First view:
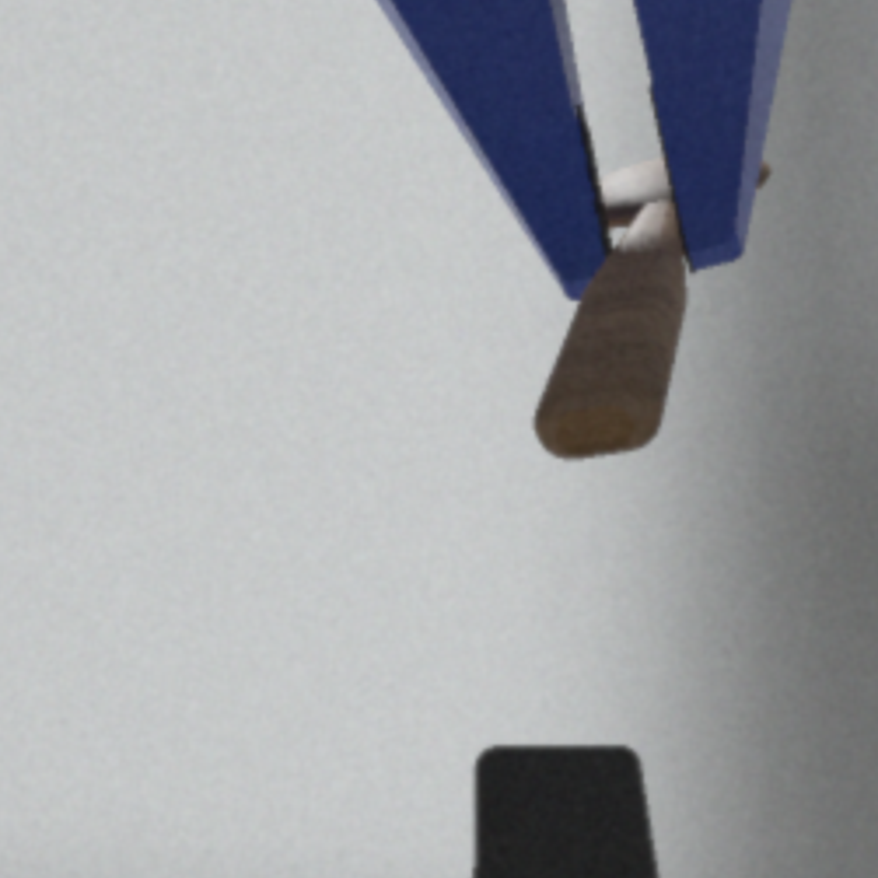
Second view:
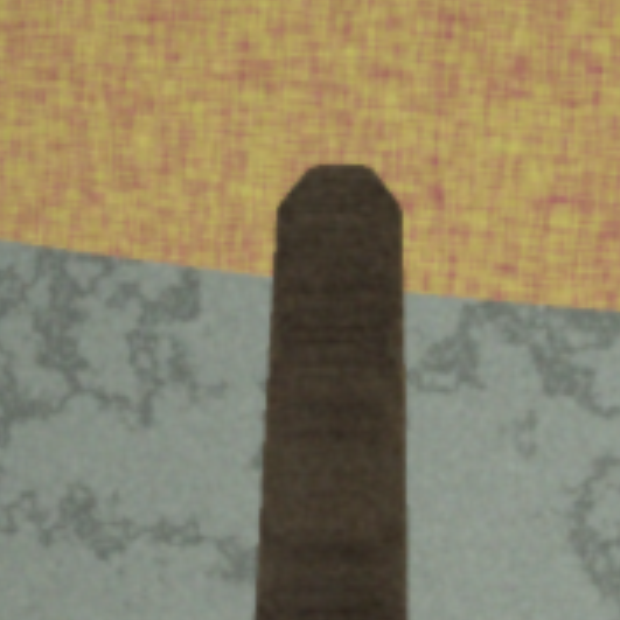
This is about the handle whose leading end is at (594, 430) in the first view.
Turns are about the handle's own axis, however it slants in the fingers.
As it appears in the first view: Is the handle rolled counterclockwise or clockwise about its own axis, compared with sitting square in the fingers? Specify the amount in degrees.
clockwise, 4 deg
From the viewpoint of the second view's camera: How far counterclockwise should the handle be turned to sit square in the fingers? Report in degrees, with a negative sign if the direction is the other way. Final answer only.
-4
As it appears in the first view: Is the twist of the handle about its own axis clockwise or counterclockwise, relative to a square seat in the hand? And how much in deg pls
clockwise, 4 deg
